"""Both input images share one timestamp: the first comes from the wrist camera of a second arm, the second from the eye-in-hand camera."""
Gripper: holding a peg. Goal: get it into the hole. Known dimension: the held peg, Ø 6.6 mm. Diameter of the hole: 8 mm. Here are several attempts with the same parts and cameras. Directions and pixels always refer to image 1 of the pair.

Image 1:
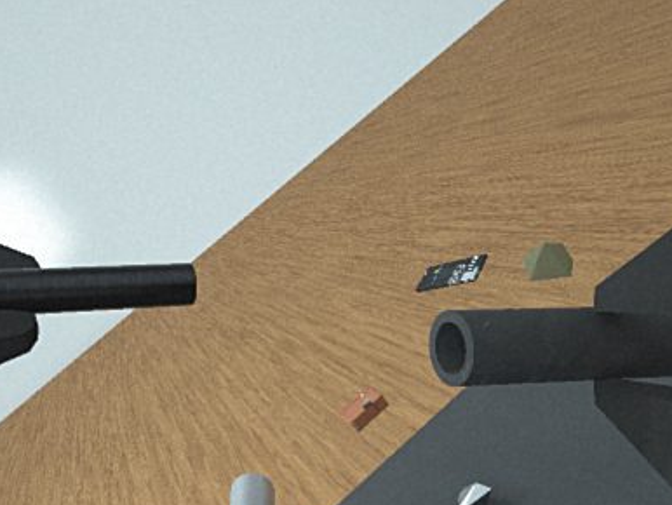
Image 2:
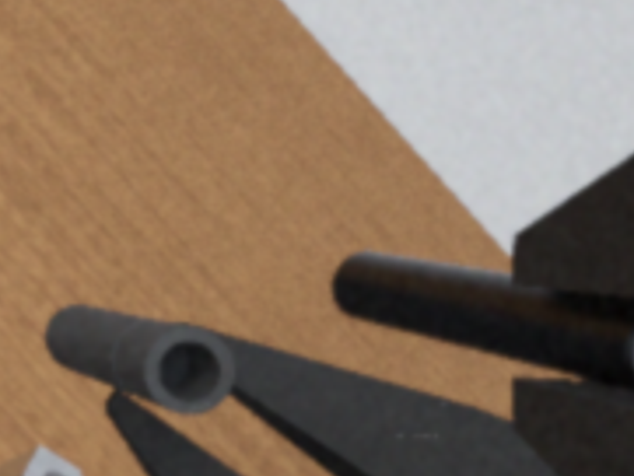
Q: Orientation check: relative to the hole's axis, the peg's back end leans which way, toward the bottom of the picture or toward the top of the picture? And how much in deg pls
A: 2 degrees down
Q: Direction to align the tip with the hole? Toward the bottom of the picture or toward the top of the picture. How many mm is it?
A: 11 mm down
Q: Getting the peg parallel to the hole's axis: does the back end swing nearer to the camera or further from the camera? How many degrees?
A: 6 degrees further
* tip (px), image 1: (192, 284)
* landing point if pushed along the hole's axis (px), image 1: (420, 280)

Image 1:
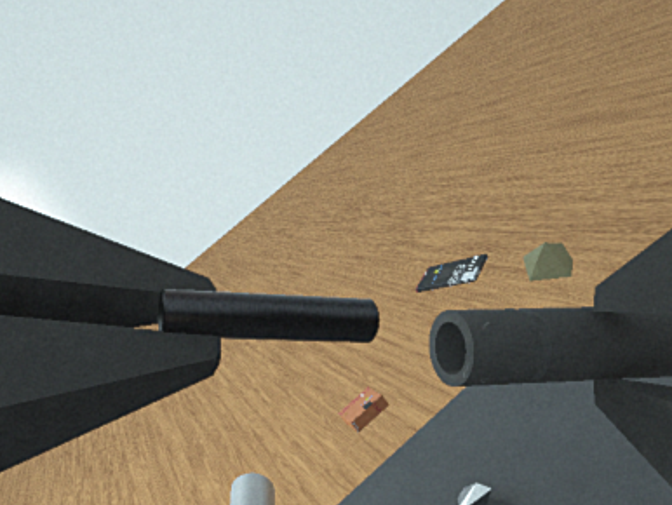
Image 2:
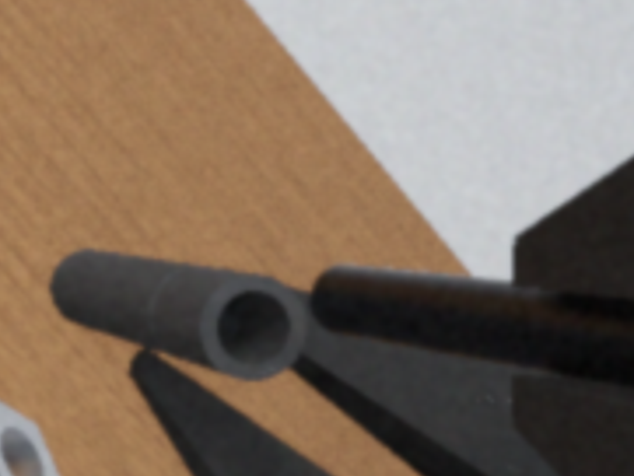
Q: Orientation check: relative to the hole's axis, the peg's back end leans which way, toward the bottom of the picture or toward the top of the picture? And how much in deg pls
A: 3 degrees up
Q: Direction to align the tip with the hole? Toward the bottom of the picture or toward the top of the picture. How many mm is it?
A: 4 mm down
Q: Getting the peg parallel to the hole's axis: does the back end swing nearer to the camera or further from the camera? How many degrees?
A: 4 degrees further
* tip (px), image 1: (369, 320)
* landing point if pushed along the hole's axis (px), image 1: (443, 319)

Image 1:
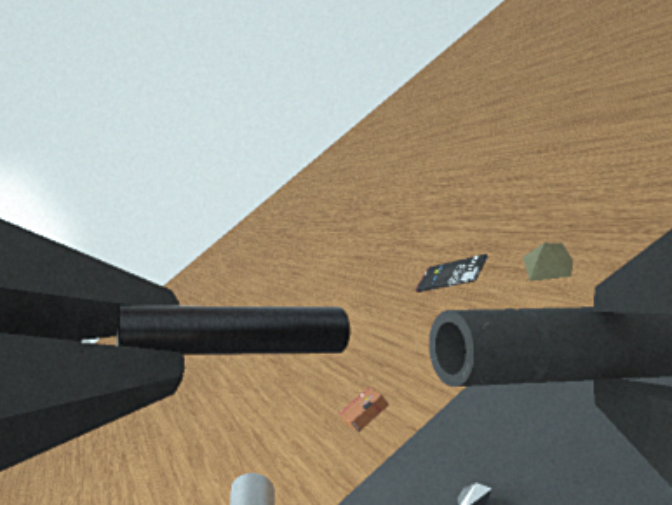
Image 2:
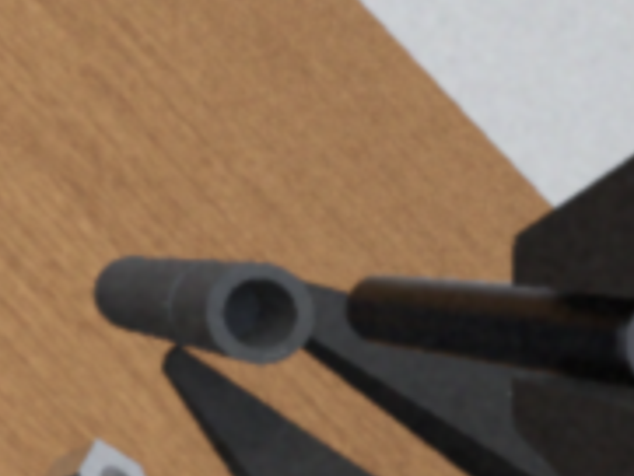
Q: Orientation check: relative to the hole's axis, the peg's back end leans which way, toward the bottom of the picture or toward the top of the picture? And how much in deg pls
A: 1 degree up
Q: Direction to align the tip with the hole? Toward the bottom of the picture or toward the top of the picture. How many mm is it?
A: 3 mm down
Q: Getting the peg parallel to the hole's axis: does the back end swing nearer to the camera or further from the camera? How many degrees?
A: 3 degrees further
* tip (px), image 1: (341, 330)
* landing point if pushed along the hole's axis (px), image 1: (455, 326)

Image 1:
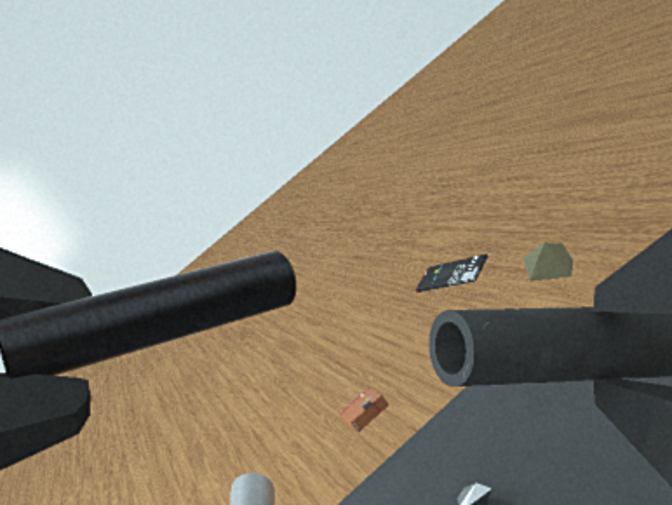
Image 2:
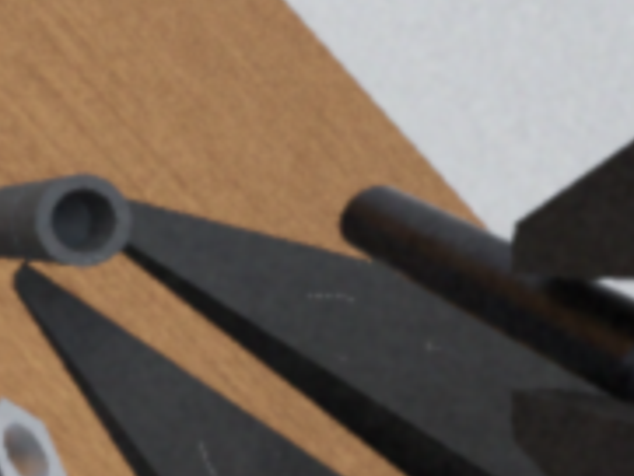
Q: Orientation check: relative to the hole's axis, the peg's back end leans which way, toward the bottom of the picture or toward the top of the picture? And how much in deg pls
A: 14 degrees down
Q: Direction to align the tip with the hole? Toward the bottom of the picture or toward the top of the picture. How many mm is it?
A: 10 mm down
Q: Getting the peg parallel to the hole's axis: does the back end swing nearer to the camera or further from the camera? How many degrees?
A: 14 degrees further
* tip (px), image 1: (282, 277)
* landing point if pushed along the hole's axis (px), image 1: (511, 274)

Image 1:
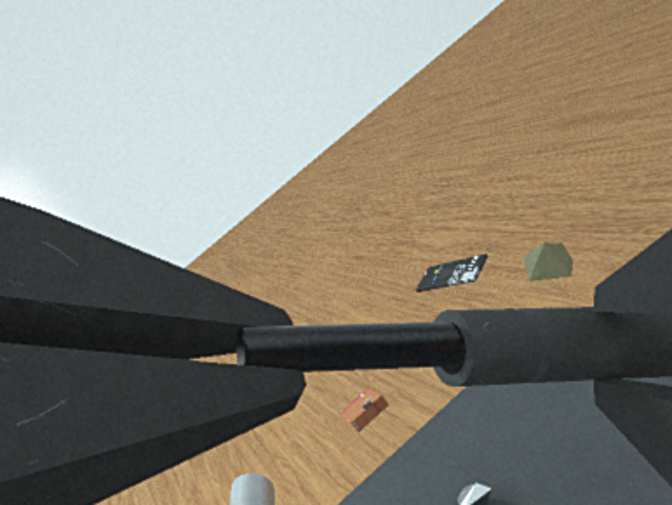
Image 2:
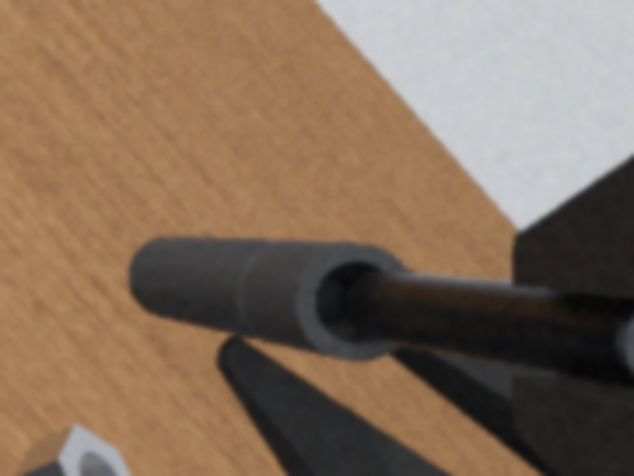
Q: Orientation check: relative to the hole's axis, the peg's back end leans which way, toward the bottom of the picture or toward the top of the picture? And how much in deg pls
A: 0 degrees
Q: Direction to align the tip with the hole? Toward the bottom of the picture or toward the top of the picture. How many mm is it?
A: 1 mm down
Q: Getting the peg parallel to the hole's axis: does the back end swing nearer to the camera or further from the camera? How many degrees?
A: 0 degrees
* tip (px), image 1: (448, 343)
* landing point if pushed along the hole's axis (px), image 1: (455, 343)
